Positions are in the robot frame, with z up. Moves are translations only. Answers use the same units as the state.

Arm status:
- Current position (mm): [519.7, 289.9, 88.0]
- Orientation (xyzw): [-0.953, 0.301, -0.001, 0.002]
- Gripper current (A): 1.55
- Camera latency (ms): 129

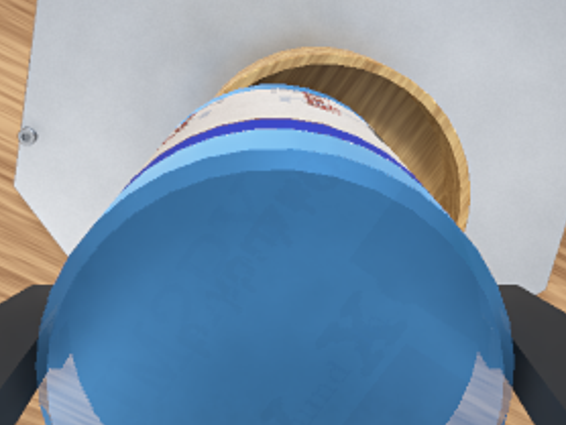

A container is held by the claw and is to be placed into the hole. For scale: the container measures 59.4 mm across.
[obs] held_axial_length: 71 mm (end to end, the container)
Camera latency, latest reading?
129 ms

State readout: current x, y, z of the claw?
[519.7, 289.9, 88.0]

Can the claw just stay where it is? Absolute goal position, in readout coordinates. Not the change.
[519.7, 289.9, 88.0]
